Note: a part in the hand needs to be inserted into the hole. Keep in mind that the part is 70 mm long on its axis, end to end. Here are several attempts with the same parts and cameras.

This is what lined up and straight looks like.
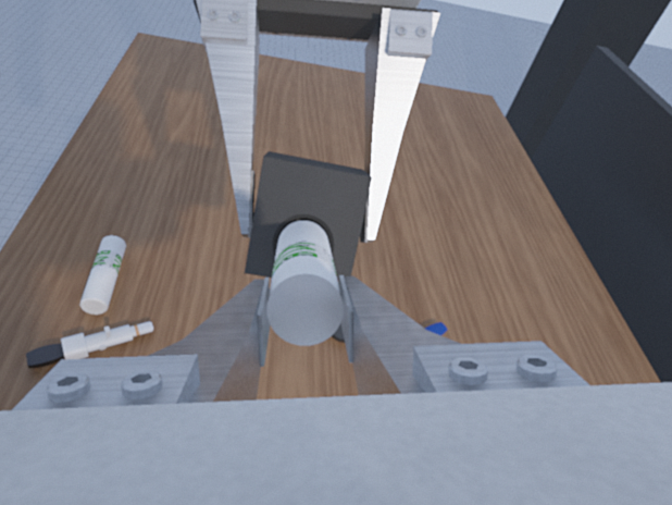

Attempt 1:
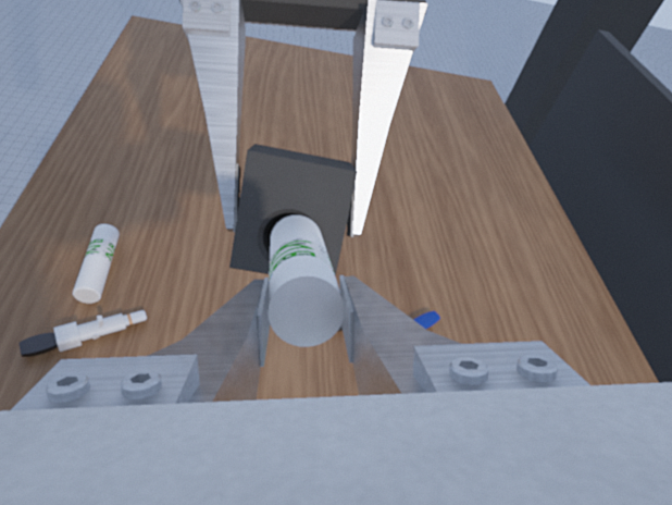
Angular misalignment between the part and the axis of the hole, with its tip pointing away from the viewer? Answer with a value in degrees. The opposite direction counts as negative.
0
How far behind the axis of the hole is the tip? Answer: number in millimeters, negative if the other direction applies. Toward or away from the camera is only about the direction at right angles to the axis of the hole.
0
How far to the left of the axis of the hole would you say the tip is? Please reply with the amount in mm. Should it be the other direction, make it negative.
-3
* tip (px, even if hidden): (296, 239)
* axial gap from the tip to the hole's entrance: 1 mm

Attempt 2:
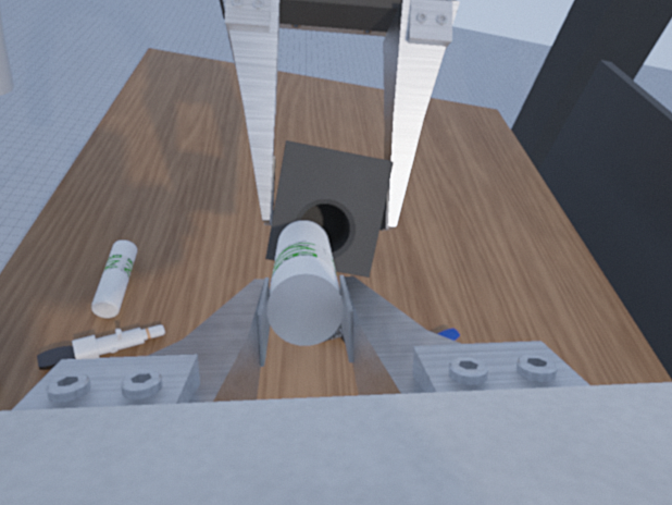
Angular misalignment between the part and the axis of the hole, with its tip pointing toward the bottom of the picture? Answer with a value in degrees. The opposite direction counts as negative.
-2
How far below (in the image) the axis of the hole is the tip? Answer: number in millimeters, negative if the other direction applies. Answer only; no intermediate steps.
+6
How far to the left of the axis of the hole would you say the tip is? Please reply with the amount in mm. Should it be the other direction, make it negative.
+9
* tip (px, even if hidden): (303, 244)
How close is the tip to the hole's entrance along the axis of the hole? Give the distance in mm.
Hard to tell when looking along the axis: roughly 0 to 14 mm. A look from the side would settle it.

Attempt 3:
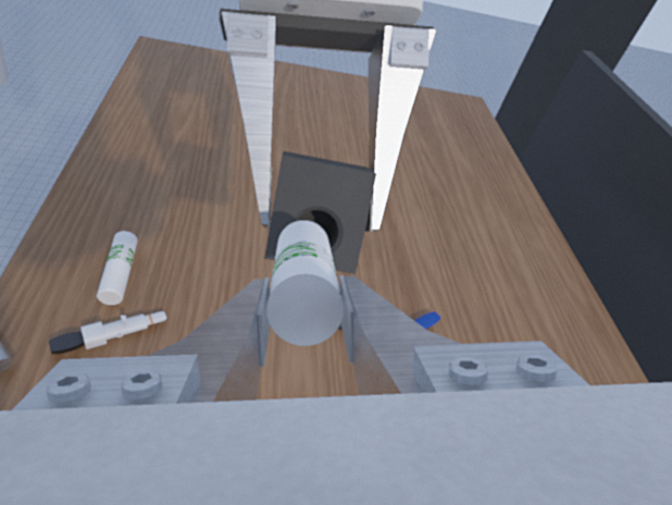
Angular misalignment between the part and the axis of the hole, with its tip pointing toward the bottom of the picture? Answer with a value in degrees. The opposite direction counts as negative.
0
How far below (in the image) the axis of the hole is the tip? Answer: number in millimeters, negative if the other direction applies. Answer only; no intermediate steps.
-1
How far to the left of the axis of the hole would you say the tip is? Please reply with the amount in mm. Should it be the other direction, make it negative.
+7
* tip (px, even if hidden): (303, 244)
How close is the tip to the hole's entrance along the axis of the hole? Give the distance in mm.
Hard to tell when looking along the axis: roughly 20 to 43 mm. A look from the side would settle it.

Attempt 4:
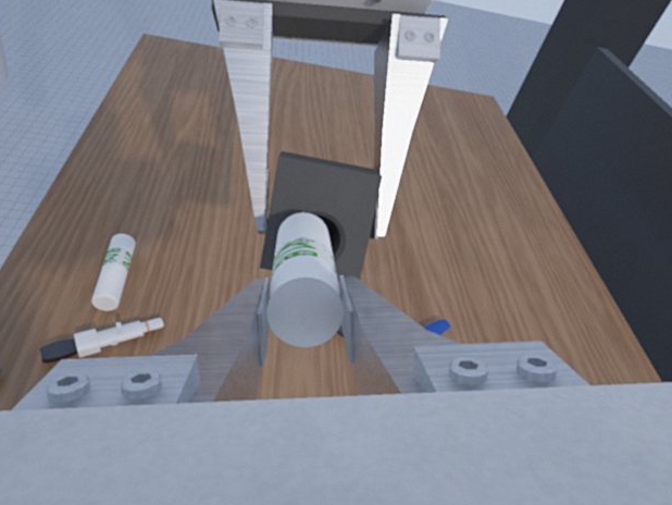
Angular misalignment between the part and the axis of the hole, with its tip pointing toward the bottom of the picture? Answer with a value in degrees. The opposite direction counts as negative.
-3
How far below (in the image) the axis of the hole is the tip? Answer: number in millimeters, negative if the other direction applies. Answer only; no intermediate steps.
-4
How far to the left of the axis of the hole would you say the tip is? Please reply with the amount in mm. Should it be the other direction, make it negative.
+6
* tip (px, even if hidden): (303, 236)
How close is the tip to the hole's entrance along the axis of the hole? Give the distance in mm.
Hard to tell when looking along the axis: roughly 2 to 24 mm. A look from the side would settle it.

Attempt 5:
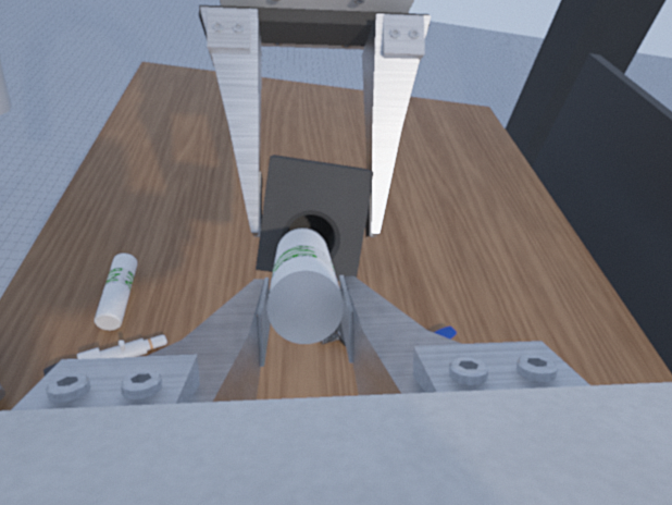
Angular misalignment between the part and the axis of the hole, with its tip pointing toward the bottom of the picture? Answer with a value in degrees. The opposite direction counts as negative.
+1
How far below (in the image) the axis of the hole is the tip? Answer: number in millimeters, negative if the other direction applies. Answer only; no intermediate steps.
+4
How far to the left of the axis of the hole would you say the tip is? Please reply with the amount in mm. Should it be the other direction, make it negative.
+4
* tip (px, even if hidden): (302, 253)
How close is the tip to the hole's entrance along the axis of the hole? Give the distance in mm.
Hard to tell when looking along the axis: roughly 2 to 23 mm. A look from the side would settle it.

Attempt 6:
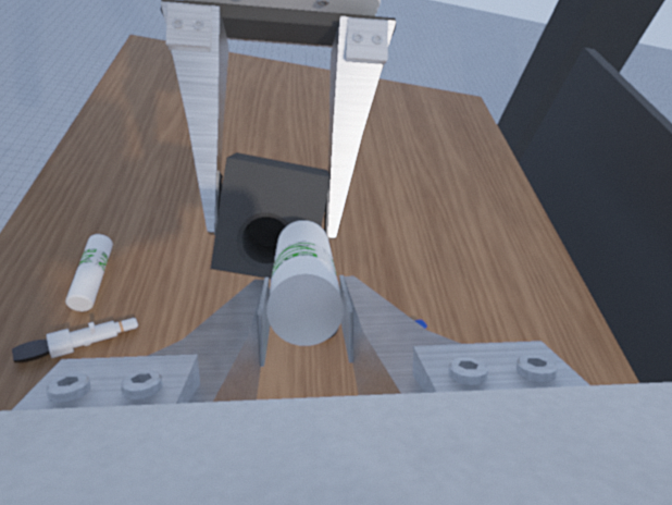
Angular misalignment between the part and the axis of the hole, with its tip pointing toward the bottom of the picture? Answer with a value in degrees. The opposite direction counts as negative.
0
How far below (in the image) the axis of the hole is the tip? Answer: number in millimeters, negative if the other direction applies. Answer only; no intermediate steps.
-1
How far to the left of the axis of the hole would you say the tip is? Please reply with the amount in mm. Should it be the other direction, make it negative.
-16
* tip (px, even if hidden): (303, 244)
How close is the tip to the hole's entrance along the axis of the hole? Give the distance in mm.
Hard to tell when looking along the axis: roughly 4 to 26 mm. A look from the side would settle it.
